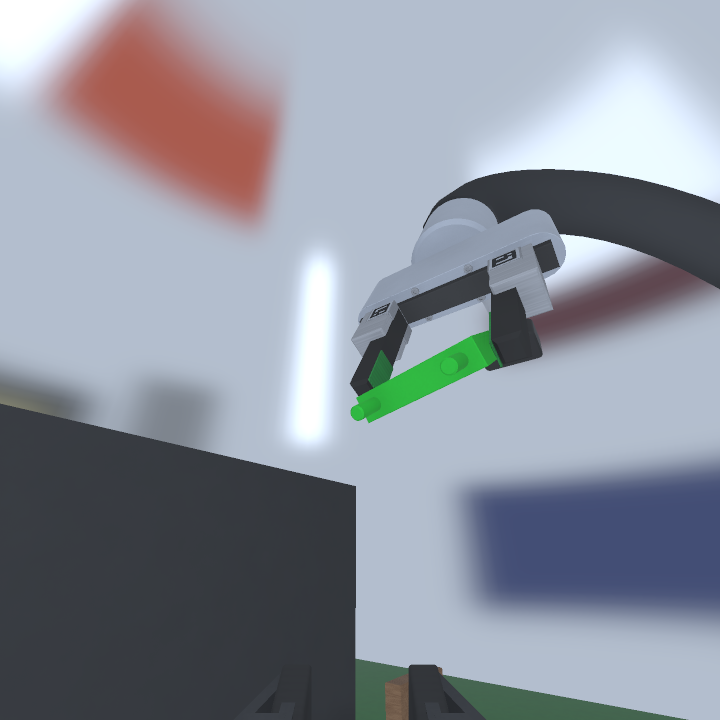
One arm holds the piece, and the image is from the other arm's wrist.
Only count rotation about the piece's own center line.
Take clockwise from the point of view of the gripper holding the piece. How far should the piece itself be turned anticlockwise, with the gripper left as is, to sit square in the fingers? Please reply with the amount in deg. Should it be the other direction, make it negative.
10
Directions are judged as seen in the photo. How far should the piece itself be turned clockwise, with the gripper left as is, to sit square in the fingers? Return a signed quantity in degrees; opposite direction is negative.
10
